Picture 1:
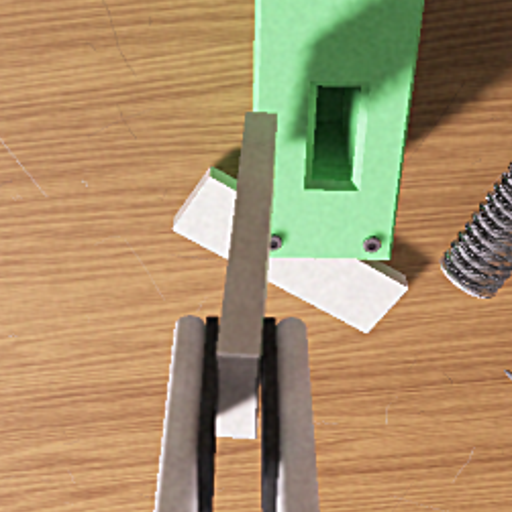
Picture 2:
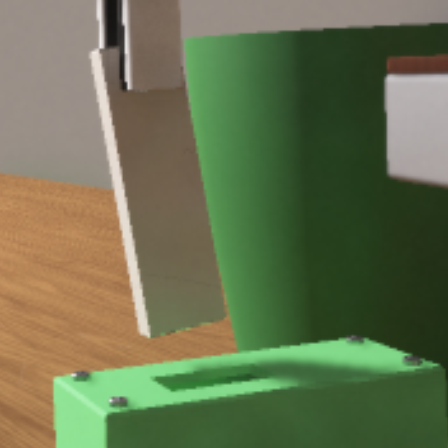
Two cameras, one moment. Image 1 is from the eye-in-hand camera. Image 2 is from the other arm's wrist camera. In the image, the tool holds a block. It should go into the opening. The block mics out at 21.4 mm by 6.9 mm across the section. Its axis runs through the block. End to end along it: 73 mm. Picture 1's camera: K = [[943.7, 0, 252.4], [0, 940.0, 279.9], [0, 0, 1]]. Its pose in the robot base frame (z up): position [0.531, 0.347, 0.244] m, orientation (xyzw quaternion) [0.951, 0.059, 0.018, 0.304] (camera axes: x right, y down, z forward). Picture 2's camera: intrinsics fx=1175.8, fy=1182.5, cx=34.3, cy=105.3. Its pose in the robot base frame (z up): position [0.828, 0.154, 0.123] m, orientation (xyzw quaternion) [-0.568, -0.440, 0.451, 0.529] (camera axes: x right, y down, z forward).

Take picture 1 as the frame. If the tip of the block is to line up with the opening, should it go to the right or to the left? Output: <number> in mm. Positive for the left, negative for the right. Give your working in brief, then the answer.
Tip at (260, 152), opening at (335, 138)
Gap along the axis ≈ 8.6 mm
Pushed straight in, it lands at (260, 134)
Its miss has a component of 74.9 px to the left
Scale that way ≈ 4.32 px/mm
Offset = 74.9 / 4.32 = 17.3 mm
Final answer: -17.3
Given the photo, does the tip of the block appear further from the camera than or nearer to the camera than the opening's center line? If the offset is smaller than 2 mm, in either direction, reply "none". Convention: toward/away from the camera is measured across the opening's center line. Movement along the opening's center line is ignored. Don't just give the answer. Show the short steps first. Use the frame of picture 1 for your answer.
Picture 1: tip at (260, 152), opening at (335, 138)
Picture 2: tip at (183, 326), opening at (213, 377)
Let g be the gap along the axis, d the offset away from picture 1's camera, and s the offset to the right in picture 1
s ≈ -17.3 mm
In picture 1 it looks 0.3 mm out along the axis: 0.46 g + 0.89 d + 0.08 s = 0.3
In picture 2 it looks 12.5 mm out along the axis: 0.97 g - 0.14 d - 0.22 s = 12.5
Solving: g = 8.6 mm, d = -2.6 mm
Final answer: Nearer
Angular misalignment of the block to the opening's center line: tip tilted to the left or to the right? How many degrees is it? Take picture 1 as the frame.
4 deg right
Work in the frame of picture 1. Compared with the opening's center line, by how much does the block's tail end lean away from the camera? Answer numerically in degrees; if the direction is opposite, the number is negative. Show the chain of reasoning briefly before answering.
If it were straight, the block would be seen about 28° from end-on
It's seen about 35° from end-on
Its tail end leans 35 - 28 = 7° further from the camera, so its tip points nearer to the camera
Final answer: 7
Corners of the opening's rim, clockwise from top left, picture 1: (317, 89), (361, 90), (352, 184), (311, 183)
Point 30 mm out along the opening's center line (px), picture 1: (346, 204)
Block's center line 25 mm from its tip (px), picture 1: (254, 221)
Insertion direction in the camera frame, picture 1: [0.00, -0.58, 0.82]
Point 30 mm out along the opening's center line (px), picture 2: (208, 252)
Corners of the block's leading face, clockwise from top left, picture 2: (139, 334), (215, 315), (227, 319), (150, 338)
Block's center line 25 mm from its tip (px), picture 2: (166, 229)
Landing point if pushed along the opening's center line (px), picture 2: (185, 360)
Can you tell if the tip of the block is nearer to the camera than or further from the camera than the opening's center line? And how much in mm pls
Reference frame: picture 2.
16.1 mm further
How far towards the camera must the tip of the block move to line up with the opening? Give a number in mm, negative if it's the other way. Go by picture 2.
16.1
